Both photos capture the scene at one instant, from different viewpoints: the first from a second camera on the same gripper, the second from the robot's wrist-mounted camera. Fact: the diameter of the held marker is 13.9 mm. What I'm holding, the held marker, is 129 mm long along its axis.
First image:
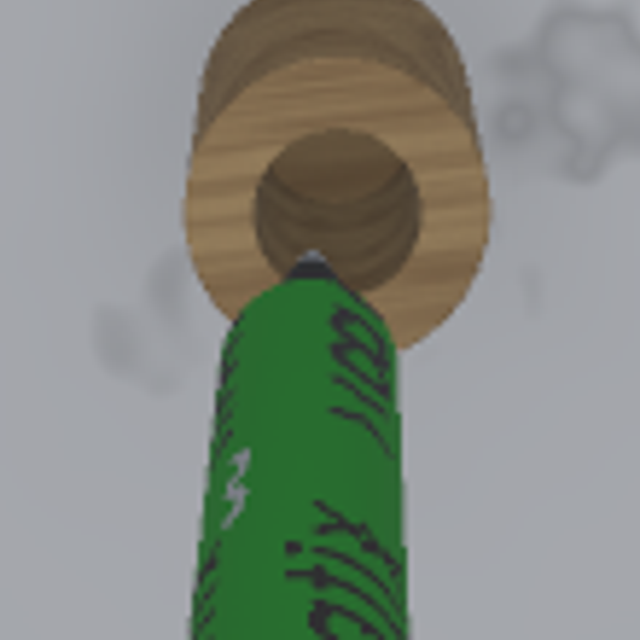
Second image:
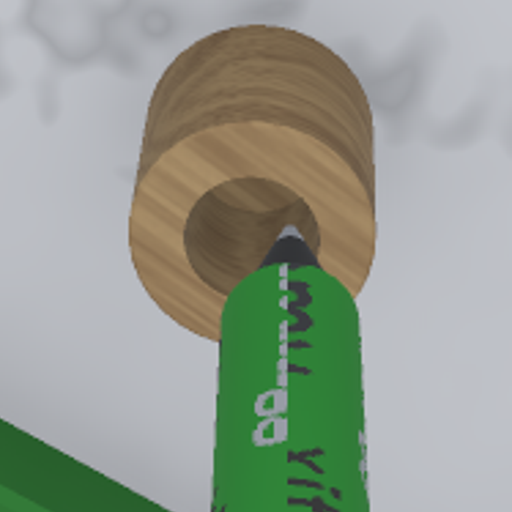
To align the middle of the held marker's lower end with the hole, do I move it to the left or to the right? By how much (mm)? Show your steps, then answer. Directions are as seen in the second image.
Leading end at (290, 231), hole at (251, 240)
Gap along the axis ≈ 0.2 mm
Pushed straight in, it lands at (290, 230)
Its miss has a component of 37.8 px to the right
Scale that way ≈ 9.31 px/mm
Offset = 37.8 / 9.31 = 4.1 mm
Answer: left, 4.1 mm

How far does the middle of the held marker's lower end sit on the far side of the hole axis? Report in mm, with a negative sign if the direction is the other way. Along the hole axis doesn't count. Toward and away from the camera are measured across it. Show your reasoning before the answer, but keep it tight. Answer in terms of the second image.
The second image: leading end at (290, 231), hole at (251, 240)
The first image: leading end at (312, 257), hole at (337, 213)
Let g be the gap along the axis, d the offset away from the second image's camera, and s the offset to the right in the second image
s ≈ 4.1 mm
In the second image it looks -1.3 mm out along the axis: 0.45 g + 0.89 d - 0.02 s = -1.3
In the first image it looks 3.5 mm out along the axis: 0.36 g - 0.72 d + 0.59 s = 3.5
Solving: g = 0.1 mm, d = -1.4 mm
Answer: -1.4

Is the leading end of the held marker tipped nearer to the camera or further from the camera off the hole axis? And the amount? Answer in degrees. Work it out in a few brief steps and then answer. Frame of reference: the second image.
Leading end at (290, 231)
30 mm back along its center line: (290, 374)
If it were straight, that would be at (283, 374)
The difference has a component of 0.0 px nearer to the camera
At about 9.04 px/mm, that's 0.0 / 9.04 = 0.0 mm
Its tail end leans asin(0.0 / 30) = 0° that way
Answer: 0°

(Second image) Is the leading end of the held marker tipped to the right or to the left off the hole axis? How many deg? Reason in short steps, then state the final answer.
Leading end at (290, 231)
30 mm back along its center line: (290, 374)
If it were straight, that would be at (283, 374)
The difference has a component of 6.3 px to the right
At about 10.37 px/mm, that's 6.3 / 10.37 = 0.6 mm
Its tail end leans asin(0.6 / 30) = 1° that way, so its leading end points to the left
Answer: left, 1°

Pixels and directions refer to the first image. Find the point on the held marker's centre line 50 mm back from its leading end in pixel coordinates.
(301, 576)

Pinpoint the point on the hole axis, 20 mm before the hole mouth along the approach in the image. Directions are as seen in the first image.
(340, 312)

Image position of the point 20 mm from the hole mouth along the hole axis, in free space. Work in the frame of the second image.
(245, 332)

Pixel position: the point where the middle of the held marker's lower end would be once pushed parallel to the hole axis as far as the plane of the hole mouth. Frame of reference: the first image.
(312, 256)

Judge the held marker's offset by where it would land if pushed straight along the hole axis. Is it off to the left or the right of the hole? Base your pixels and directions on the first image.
left

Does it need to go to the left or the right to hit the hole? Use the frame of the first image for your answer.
right

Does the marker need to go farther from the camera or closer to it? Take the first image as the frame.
Closer to the camera, by 3.7 mm.

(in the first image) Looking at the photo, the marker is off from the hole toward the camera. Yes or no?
No
